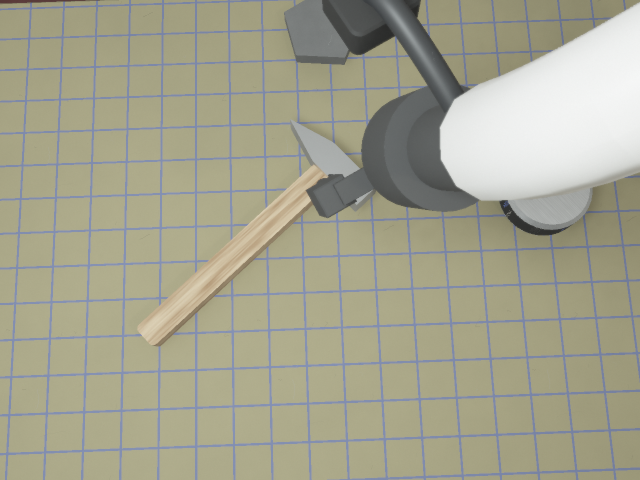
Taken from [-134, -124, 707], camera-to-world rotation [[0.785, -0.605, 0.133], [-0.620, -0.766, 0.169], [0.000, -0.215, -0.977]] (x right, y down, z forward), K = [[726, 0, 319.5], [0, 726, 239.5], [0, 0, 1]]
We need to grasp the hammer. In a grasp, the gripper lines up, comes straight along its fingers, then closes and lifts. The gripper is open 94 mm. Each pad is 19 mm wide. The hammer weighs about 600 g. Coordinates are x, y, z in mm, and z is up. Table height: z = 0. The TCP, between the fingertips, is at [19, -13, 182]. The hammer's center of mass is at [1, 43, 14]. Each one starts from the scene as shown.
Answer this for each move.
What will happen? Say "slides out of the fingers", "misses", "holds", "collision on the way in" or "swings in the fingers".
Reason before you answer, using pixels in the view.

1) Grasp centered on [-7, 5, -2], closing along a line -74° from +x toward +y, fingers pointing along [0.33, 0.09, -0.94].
Open fingertips: [302, 190] and [379, 243]
Their height above the table: -2 mm
Way in: a finger hits the hammer at [285, 193].
Answer: collision on the way in

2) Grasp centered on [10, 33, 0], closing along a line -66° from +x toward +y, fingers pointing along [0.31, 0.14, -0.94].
Open fingertips: [295, 165] and [377, 206]
Their height above the table: 0 mm
Way in: a finger hits the table at [380, 218].
Answer: collision on the way in

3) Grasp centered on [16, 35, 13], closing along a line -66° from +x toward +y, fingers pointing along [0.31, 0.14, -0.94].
Open fingertips: [298, 155] and [381, 198]
Their height above the table: 13 mm
Way in: clear.
The fingers overlap it by 19 mm from their tips.
Width at the pads: 79 mm
Once gripped, the pads press on it about 10° from head-on.
Weight: about 600 g
Center of mass: [323, 179]
The pads can hold that.
Answer: holds

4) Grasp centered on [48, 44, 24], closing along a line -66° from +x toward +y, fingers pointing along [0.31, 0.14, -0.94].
Open fingertips: [318, 126] and [402, 168]
Their height above the table: 24 mm
Way in: a finger hits the hammer at [305, 130].
Answer: collision on the way in

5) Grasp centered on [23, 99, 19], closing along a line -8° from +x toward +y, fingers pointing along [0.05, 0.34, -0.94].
Open fingertips: [265, 145] and [345, 100]
Their height above the table: 19 mm
Way in: clear.
The fingers overlap it by 13 mm from their tips.
Width at the pads: 12 mm
Once gripped, the pads press on it about 15° from head-on.
Weight: about 600 g
Center of mass: [323, 179]
That's more twist than the pads can resist.
Answer: swings in the fingers
